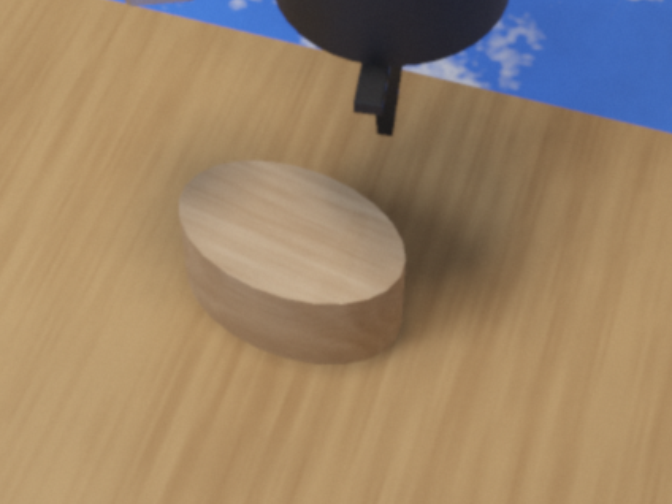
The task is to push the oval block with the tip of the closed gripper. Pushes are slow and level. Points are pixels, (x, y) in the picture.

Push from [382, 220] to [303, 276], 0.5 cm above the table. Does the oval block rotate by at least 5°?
No.
